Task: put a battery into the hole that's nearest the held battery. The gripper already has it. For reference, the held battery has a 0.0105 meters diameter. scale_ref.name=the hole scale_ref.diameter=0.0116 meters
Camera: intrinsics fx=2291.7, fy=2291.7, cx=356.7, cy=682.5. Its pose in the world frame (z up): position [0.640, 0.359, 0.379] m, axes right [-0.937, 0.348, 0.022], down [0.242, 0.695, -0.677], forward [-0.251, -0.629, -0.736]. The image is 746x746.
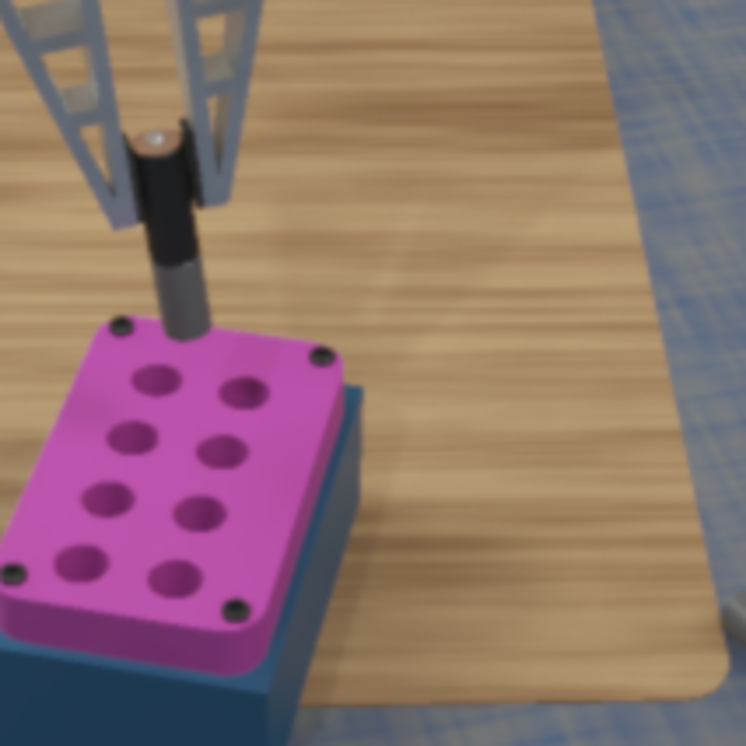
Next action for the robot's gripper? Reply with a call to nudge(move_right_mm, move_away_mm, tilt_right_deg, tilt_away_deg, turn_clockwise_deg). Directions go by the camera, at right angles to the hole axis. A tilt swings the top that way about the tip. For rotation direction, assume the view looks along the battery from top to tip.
nudge(6.5, -1.6, 6, -3, 0)
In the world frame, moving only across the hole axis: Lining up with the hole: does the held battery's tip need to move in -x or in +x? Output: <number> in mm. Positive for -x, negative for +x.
6
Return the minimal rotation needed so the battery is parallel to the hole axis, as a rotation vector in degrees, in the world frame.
[-5, -5, 0]
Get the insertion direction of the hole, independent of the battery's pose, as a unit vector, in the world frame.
[0.00, 0.00, -1.00]
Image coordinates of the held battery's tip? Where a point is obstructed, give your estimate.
(187, 328)
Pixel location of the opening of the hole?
(222, 451)
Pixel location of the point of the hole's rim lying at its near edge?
(223, 469)
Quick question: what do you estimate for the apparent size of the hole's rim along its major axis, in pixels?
53 px
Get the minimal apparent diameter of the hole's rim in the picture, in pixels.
35 px
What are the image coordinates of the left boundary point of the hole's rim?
(196, 451)
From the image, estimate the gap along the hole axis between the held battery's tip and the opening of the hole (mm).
32 mm
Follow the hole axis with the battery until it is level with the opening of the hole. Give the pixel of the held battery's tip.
(192, 446)
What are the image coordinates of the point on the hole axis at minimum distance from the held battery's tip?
(219, 332)
